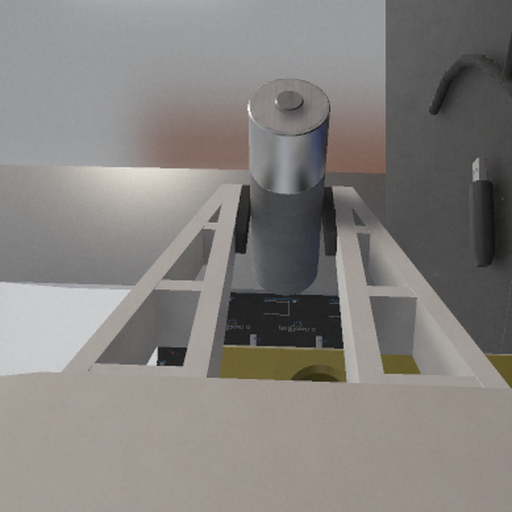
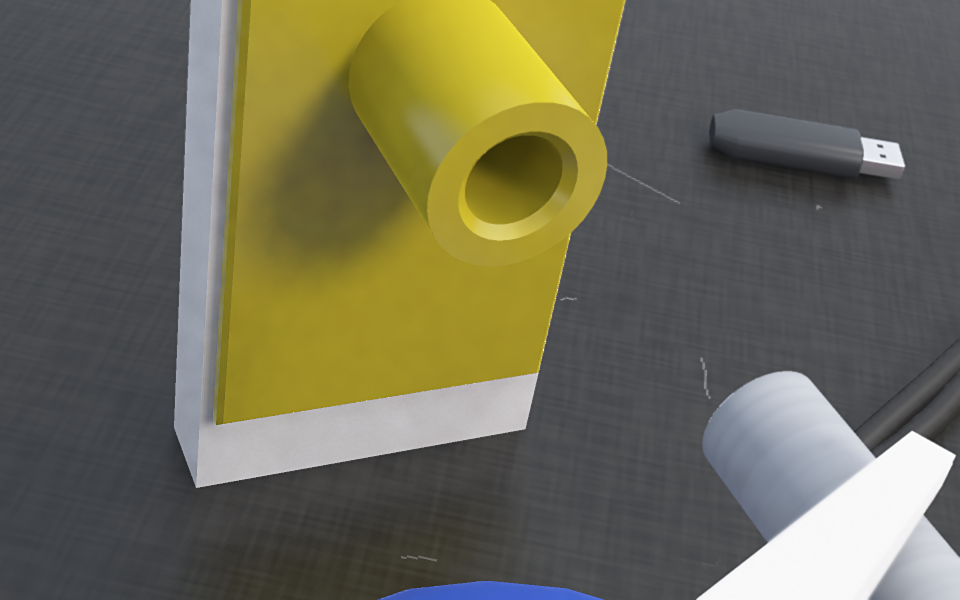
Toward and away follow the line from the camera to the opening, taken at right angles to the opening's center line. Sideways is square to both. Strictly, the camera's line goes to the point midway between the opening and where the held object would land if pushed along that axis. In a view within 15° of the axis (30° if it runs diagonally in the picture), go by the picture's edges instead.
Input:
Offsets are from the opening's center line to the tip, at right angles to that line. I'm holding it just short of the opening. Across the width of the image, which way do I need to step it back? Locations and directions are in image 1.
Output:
To the right.
